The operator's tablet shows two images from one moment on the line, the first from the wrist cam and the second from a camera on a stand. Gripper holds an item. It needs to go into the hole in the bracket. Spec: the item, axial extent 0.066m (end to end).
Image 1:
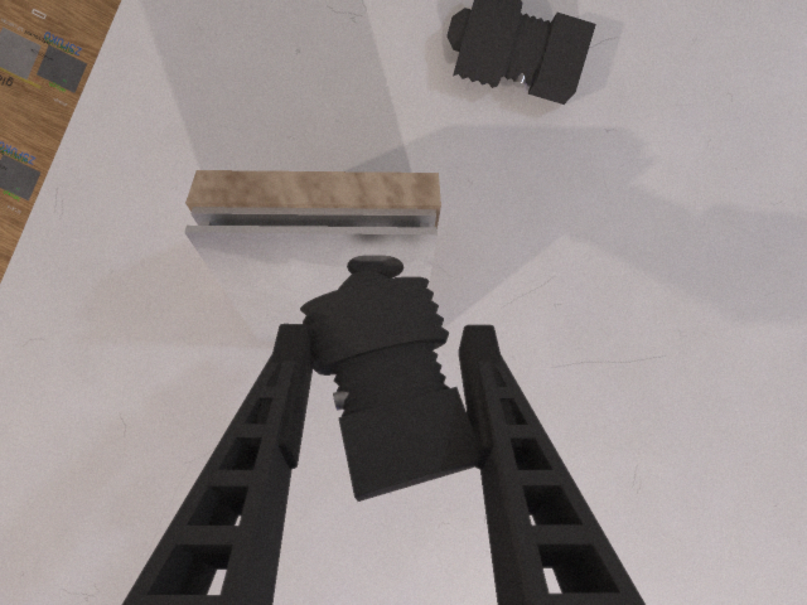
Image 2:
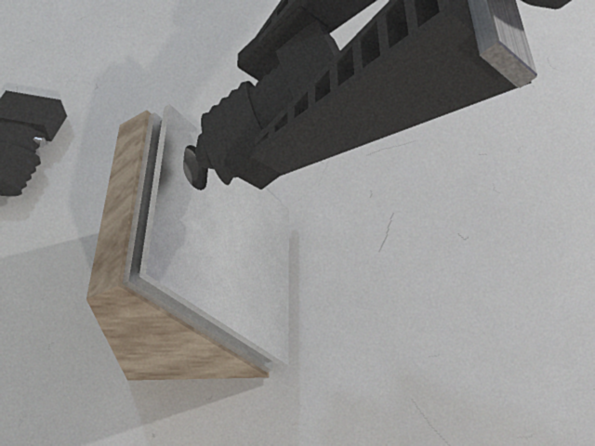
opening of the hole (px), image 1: [375, 267]
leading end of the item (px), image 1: [360, 276]
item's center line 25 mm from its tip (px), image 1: [378, 340]
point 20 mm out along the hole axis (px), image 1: [374, 316]
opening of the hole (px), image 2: [195, 167]
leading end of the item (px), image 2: [200, 159]
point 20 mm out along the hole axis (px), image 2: [235, 148]
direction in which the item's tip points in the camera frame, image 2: [-0.77, 0.56, 0.30]
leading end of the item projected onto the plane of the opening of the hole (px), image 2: [184, 167]
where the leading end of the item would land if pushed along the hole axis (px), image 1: [361, 256]
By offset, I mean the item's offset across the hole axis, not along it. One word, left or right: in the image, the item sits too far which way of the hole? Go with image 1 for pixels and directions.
left
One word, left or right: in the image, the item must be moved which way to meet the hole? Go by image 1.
right
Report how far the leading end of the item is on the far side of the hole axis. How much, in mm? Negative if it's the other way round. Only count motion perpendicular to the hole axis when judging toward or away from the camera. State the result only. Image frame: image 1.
-6.0
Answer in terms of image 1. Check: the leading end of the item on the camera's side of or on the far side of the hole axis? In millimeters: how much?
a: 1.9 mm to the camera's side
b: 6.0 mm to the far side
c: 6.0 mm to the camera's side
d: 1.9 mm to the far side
c
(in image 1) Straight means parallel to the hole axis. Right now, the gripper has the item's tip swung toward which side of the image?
Left
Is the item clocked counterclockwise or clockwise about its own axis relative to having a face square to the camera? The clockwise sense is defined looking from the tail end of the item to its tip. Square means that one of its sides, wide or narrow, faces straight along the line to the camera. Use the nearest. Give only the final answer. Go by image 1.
clockwise
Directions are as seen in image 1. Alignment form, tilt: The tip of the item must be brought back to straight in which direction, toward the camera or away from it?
The tip must be brought back 3° toward the camera.
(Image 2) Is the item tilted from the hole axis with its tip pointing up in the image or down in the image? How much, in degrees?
11° down
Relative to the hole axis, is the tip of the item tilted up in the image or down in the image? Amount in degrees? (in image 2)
11° down
